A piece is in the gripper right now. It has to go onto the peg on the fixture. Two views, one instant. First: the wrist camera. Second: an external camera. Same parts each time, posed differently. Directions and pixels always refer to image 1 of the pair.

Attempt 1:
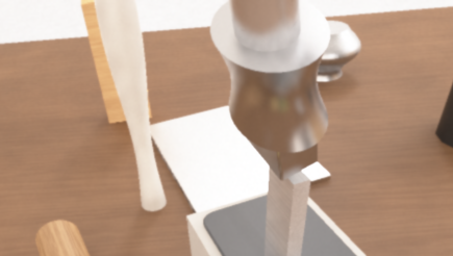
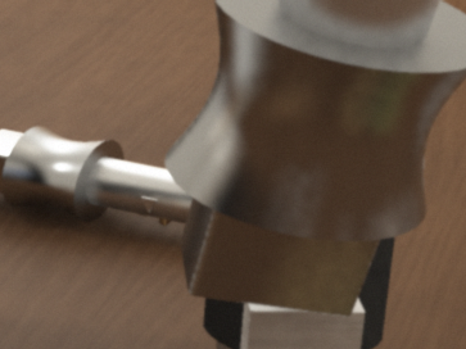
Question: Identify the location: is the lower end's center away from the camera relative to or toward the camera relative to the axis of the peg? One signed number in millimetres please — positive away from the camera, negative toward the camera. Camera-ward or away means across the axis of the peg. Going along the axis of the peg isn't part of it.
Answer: 4.9
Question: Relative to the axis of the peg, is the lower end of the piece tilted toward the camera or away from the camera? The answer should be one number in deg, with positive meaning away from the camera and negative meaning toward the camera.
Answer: 15
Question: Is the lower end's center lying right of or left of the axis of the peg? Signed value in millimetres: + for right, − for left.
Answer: -3.1
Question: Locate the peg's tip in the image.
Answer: (289, 168)
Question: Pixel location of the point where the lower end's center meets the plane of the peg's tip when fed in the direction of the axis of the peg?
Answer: (279, 159)

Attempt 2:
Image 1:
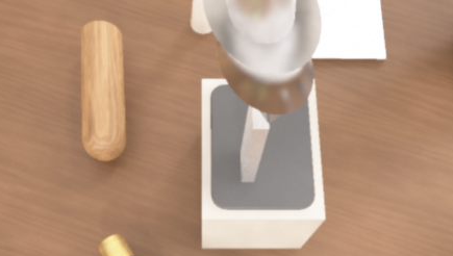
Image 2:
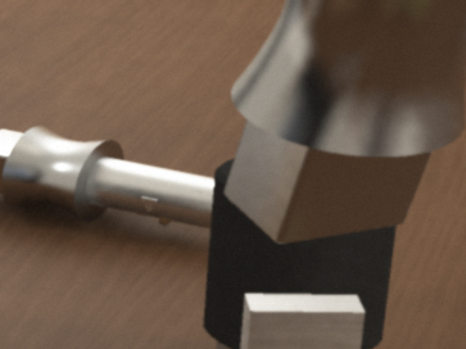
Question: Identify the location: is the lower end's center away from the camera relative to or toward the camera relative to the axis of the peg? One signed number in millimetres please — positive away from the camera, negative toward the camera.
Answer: 0.0
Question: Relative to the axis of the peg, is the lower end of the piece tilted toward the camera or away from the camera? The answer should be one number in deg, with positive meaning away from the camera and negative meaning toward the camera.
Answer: 13
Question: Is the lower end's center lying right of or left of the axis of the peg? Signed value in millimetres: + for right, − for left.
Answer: 0.1
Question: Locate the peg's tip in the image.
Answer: (260, 109)
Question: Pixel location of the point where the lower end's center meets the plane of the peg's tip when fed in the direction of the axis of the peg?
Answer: (260, 109)

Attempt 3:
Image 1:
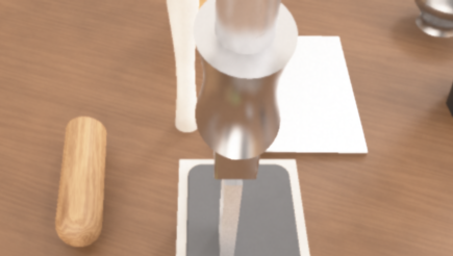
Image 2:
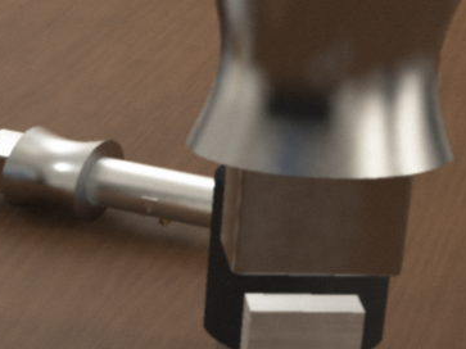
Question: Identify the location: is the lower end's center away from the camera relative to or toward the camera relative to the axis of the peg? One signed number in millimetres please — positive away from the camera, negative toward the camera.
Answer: 0.0
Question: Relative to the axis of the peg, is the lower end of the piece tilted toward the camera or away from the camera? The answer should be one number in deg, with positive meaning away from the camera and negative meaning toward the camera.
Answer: 0
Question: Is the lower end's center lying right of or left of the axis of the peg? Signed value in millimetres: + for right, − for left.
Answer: 0.0
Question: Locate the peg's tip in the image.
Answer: (232, 167)
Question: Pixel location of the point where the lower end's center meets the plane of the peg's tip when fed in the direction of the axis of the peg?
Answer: (232, 167)

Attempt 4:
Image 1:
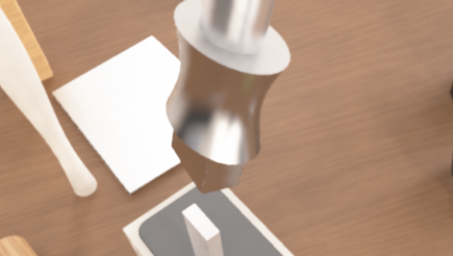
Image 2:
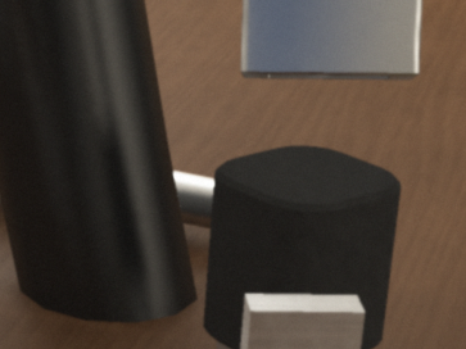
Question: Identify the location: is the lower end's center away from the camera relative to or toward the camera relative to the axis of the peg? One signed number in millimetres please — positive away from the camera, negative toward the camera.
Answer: 1.1
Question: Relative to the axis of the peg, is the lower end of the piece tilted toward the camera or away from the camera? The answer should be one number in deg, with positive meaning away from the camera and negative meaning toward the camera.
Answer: -9
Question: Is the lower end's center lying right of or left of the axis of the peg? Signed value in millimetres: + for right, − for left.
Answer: 4.6
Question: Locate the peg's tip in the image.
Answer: (200, 221)
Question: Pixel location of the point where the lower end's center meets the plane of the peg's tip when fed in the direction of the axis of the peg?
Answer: (212, 216)
